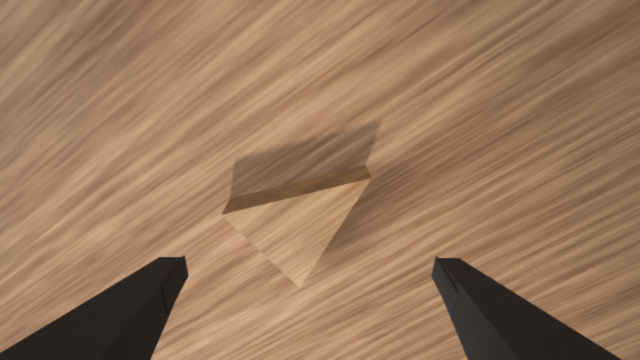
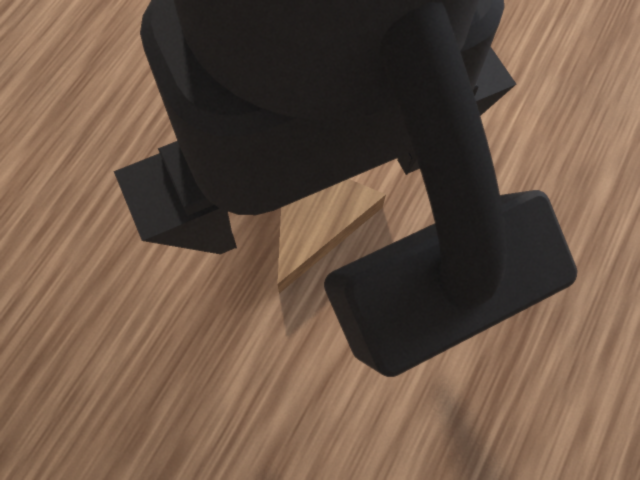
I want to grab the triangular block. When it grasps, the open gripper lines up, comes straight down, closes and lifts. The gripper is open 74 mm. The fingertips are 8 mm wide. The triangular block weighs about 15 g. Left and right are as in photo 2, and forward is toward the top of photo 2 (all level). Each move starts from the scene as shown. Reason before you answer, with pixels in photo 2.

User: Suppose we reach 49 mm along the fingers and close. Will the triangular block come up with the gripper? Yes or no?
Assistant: Open fingertips: [245, 279] and [388, 215]
Their height above the table: 9 mm
Way in: clear.
The fingers overlap it by 6 mm from their tips.
Width at the pads: 45 mm
Once gripped, the pads press on it about 25° from head-on.
Weight: about 15 g
Center of mass: [316, 214], 17 mm horizontally from the middle of where it's gripped
The pads can hold that.
Answer: Yes

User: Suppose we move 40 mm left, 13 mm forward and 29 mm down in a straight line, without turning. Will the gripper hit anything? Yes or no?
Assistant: Path of the gripper's tip: [319, 202] to [229, 203]
Height above the table: 58 mm to 30 mm
Nothing is in the way.
Answer: No

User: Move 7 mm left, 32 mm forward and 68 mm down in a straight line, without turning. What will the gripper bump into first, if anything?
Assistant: Path of the gripper's tip: [319, 202] to [304, 202]
Height above the table: 58 mm to -9 mm
After 65 mm, a finger hits the table at [233, 225].
Answer: The table

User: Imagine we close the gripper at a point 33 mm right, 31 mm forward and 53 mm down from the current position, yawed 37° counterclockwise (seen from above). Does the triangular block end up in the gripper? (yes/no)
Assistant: Open fingertips: [351, 254] and [416, 133]
Their height above the table: 5 mm
Way in: clear.
The fingers overlap it by 10 mm from their tips.
They meet a corner or a slope.
That's too steep for friction to hold.
Answer: no

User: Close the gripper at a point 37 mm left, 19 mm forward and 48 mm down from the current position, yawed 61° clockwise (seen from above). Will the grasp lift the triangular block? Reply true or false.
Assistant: Open fingertips: [179, 167] and [302, 250]
Their height above the table: 10 mm
Way in: a finger hits the triangular block at [307, 241].
Answer: false

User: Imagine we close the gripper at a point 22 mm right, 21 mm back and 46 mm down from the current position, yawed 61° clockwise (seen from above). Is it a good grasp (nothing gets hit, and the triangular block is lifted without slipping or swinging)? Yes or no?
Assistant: Open fingertips: [301, 243] and [437, 334]
Their height above the table: 13 mm
Way in: a finger hits the triangular block at [295, 247].
Answer: No
